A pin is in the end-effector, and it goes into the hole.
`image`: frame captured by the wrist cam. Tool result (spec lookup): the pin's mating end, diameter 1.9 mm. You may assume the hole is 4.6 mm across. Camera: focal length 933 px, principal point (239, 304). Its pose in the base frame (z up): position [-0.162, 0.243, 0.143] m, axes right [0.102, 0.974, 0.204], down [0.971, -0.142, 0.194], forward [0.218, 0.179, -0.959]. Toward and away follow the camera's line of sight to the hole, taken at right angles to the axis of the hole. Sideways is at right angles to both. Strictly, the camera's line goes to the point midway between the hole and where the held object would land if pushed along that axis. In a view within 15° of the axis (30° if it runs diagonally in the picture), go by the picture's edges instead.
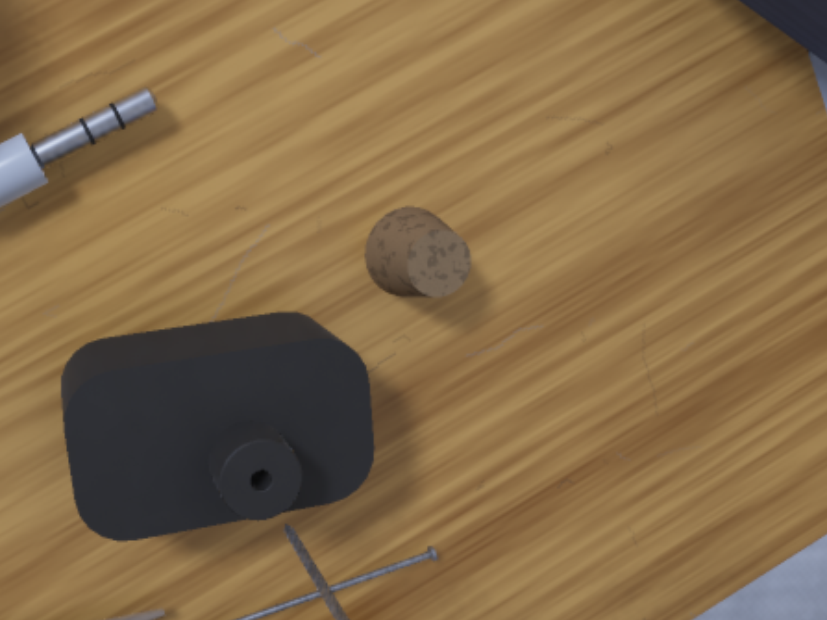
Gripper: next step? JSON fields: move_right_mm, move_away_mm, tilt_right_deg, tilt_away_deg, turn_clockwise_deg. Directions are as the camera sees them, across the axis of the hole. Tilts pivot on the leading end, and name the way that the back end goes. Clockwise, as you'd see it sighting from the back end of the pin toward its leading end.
{"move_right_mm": 0.4, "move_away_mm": -0.7, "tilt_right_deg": 0, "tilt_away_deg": 0, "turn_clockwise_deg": 0}
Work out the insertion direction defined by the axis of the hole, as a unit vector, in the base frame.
[0.00, 0.00, -1.00]
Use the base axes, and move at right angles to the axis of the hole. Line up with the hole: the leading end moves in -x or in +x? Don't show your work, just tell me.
-x
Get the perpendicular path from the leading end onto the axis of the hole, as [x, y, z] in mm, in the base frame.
[-0.8, 0.1, 0.0]
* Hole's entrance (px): (261, 481)
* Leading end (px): (285, 524)
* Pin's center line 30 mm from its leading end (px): (332, 604)
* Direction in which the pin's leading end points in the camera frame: [-0.20, -0.19, 0.96]
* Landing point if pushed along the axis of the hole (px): (261, 484)
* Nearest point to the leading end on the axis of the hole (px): (285, 520)
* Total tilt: 0.2 degrees
